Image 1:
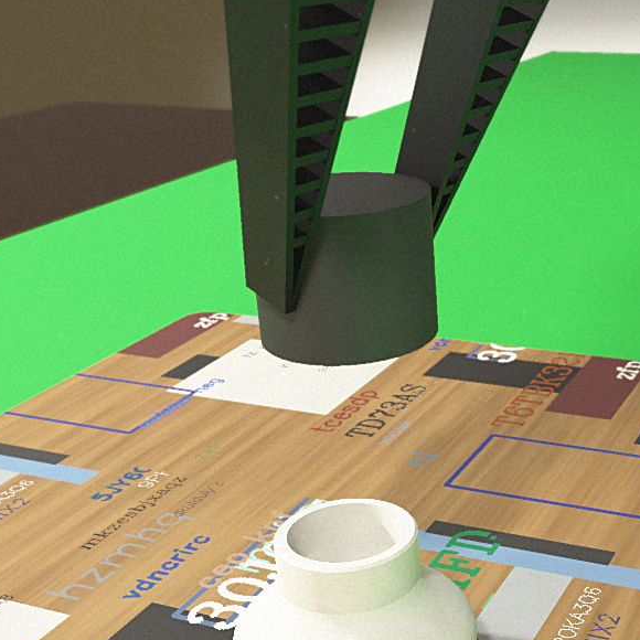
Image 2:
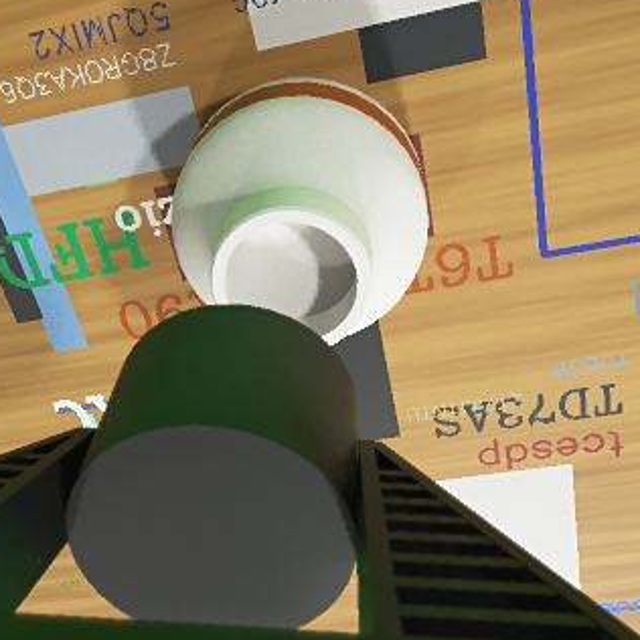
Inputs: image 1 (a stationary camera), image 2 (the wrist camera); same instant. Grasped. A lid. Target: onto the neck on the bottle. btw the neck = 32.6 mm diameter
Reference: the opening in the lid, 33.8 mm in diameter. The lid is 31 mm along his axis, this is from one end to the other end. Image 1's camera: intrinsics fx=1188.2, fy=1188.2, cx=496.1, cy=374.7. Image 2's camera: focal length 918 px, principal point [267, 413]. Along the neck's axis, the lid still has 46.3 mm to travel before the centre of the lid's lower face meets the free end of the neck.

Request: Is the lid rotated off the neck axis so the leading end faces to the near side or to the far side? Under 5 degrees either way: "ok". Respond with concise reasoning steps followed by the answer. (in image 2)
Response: If it were straight, the lid would be seen about 35° from end-on
It's seen about 35° from end-on
Its back end leans 35 - 35 = 0°
So: ok
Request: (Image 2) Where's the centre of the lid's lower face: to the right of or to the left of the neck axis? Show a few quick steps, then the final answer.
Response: Leading end at [236, 409], neck at [290, 285]
Gap along the axis ≈ 46.3 mm
Pushed straight on, it lands at [263, 277]
Its miss has a component of 28.2 px left
Scale that way ≈ 5.05 px/mm
Offset = 28.2 / 5.05 = 5.6 mm
So: left
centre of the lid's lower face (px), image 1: [350, 333]
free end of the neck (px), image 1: [346, 531]
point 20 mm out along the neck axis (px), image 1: [338, 452]
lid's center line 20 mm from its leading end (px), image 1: [342, 243]
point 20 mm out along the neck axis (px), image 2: [283, 335]
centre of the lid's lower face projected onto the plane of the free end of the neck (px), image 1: [366, 523]
